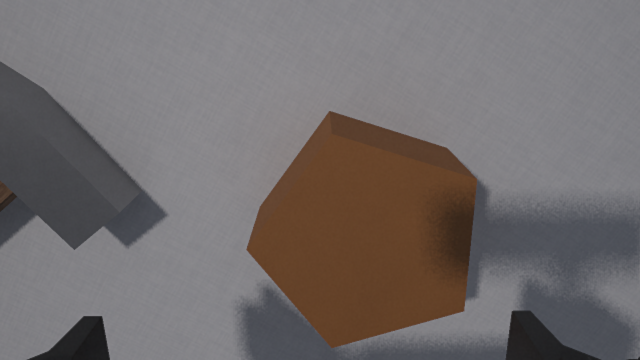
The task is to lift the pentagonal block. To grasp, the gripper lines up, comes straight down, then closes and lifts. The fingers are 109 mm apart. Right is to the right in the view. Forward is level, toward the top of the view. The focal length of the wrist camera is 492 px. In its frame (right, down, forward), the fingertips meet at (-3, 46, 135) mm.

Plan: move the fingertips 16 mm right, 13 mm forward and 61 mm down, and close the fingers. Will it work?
Yes

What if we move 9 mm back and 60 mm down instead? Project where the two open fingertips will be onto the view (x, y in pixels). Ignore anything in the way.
(173, 272) and (449, 269)

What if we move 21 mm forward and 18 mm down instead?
(124, 251) and (493, 246)

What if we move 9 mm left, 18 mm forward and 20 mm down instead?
(97, 258) and (460, 254)

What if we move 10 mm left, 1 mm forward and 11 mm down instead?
(91, 323) and (461, 319)
